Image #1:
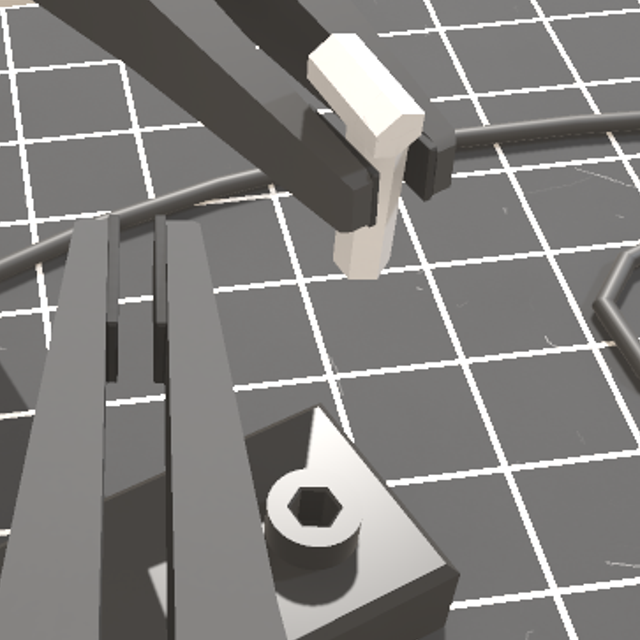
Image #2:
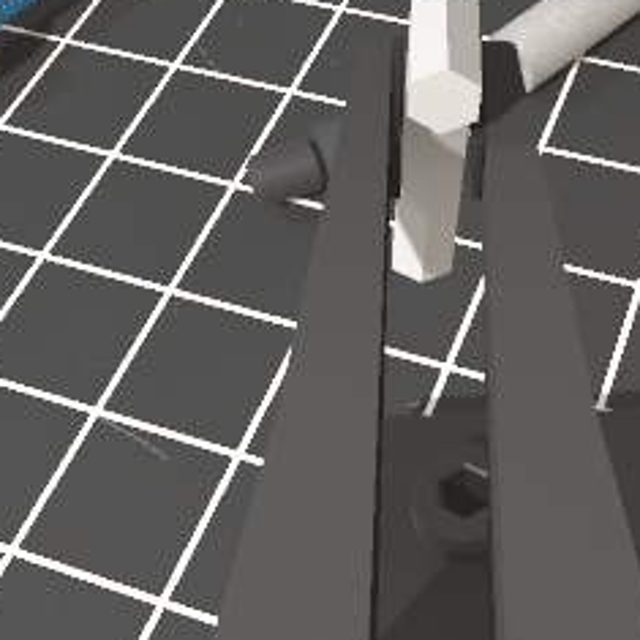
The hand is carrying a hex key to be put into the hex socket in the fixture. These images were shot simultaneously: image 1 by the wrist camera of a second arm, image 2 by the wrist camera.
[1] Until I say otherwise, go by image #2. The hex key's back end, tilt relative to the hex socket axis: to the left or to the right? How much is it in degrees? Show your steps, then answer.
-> Tip at [421, 261]
30 mm back along its center line: [443, 38]
If it were straight, that would be at [401, 65]
The difference has a component of 44.8 px to the right
At about 10.43 px/mm, that's 44.8 / 10.43 = 4.3 mm
Its back end leans asin(4.3 / 30) = 8° that way, so its tip points to the left
So: Right, 8 deg

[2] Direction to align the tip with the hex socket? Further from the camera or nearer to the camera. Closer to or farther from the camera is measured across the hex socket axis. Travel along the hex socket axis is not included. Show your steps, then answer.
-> Image #2: tip at [421, 261], hex socket at [465, 490]
Image #1: tip at [361, 261], hex socket at [315, 506]
Let g be the gap along the axis, d the offset away from image #2's camera, and s the offset to the right in image #2
s ≈ -2.9 mm
In image #2 it looks 25.1 mm out along the axis: 0.48 g + 0.88 d + 0.01 s = 25.1
In image #1 it looks 33.6 mm out along the axis: 0.58 g - 0.58 d - 0.57 s = 33.6
Solving: g = 54.1 mm, d = -1.0 mm
So: Further

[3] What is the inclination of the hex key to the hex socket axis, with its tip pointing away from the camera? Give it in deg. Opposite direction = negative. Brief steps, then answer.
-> If it were straight, the hex key would be seen about 38° from end-on
It's seen about 46° from end-on
Its back end leans 46 - 38 = 8° further from the camera, so its tip points nearer to the camera
So: -8

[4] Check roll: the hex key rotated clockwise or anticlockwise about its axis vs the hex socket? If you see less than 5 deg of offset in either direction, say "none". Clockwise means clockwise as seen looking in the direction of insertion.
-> none
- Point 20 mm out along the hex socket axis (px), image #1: [326, 430]
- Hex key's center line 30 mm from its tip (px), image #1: [380, 115]
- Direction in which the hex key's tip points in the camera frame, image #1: [0.06, 0.50, 0.86]
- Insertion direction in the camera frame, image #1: [0.01, 0.66, 0.75]
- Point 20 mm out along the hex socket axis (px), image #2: [459, 414]
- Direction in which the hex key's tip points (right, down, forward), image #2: [-0.08, 0.76, 0.64]
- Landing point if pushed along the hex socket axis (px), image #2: [445, 499]
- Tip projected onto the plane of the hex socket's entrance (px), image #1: [325, 494]

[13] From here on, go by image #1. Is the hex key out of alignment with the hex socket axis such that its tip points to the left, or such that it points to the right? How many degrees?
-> Right, 1 deg

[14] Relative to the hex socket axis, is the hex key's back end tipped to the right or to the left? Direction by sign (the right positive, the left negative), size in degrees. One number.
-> -1

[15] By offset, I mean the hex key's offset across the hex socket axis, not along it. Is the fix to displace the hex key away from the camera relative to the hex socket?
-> No

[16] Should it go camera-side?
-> Yes.
